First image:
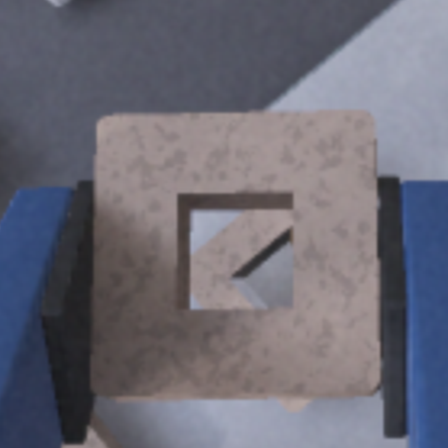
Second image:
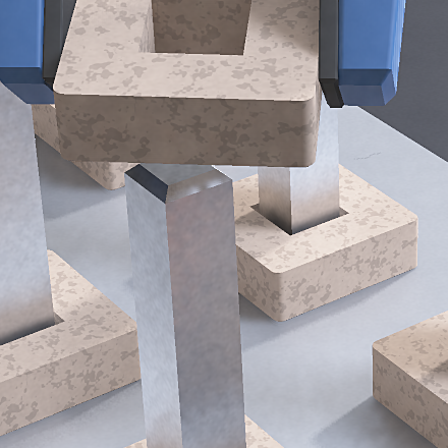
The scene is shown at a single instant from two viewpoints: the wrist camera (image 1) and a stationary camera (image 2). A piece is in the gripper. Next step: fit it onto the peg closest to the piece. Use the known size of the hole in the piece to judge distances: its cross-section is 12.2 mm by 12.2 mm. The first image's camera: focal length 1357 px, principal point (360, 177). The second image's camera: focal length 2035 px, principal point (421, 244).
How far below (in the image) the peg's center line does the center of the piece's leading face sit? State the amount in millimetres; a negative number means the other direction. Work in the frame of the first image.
-2.1

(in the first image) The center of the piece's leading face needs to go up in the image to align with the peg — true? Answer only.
No

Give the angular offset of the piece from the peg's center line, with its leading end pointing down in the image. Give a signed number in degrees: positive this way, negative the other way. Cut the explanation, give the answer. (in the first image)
8

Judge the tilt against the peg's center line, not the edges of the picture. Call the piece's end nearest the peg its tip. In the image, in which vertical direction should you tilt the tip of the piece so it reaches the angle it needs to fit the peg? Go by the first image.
Up

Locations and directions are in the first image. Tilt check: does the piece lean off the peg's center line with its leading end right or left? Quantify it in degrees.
1° right

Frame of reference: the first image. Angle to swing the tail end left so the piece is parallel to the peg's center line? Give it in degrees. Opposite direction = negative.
-1
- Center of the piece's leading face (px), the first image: (245, 264)
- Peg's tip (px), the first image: (285, 283)
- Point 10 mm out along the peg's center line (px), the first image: (279, 283)
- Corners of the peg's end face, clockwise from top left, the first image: (244, 279), (289, 241), (326, 286), (281, 324)
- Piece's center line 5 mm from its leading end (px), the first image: (240, 257)
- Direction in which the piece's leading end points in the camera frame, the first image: [0.03, 0.22, 0.98]
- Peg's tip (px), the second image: (177, 166)
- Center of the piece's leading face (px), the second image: (200, 92)
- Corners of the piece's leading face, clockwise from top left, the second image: (95, 21), (328, 28), (314, 169), (58, 162)
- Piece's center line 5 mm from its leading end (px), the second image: (198, 57)
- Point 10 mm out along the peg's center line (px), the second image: (172, 94)
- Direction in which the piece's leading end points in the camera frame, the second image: [-0.02, 0.77, 0.63]
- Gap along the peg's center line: 11.5 mm
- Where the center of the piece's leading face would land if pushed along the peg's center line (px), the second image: (205, 175)
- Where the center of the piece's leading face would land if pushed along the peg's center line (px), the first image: (254, 265)
